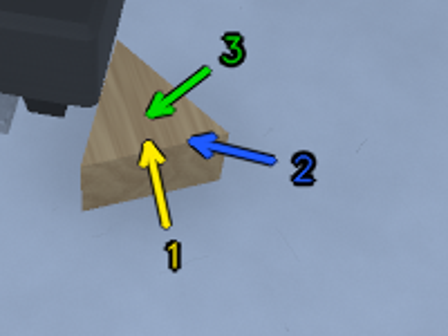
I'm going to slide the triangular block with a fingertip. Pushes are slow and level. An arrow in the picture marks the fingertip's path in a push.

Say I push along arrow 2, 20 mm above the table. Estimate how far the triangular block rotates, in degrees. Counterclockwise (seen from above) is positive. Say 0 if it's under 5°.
0
